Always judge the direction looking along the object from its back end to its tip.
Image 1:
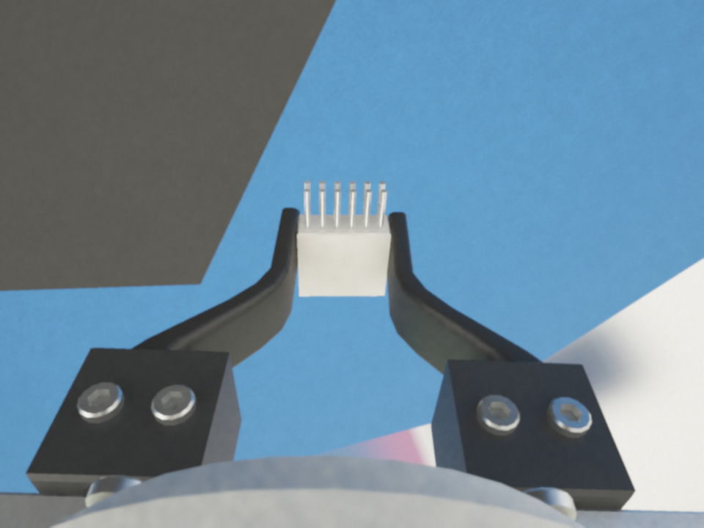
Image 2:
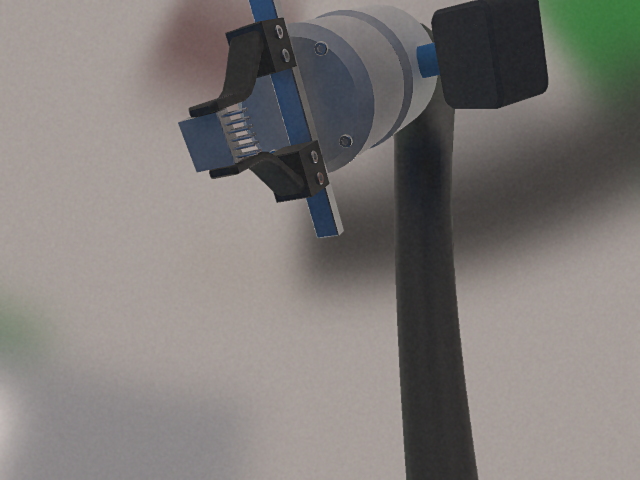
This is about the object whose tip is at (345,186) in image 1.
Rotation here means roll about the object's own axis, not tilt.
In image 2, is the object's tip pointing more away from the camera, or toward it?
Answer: toward

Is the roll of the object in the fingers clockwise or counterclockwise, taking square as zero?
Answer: clockwise
